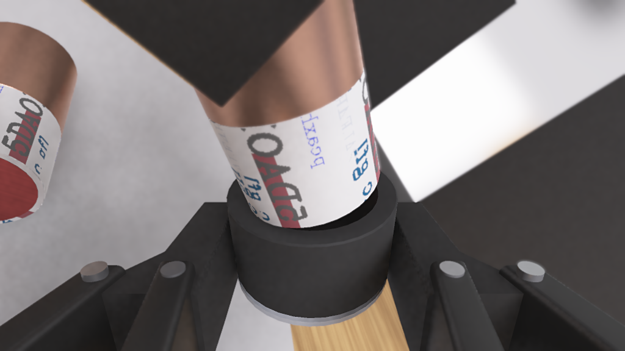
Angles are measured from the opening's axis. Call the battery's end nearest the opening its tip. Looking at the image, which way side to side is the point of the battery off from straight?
Right
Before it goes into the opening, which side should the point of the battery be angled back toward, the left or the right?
It should be angled back toward the left.
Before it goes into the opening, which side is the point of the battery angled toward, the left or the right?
It's angled toward the right.
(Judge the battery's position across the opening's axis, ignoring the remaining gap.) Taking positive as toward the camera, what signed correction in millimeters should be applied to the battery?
-2 mm
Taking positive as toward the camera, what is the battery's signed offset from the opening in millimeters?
+2 mm
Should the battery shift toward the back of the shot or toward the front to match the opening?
Toward the back
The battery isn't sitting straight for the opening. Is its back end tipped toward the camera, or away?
Toward
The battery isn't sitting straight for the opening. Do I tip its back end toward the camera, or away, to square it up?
Away
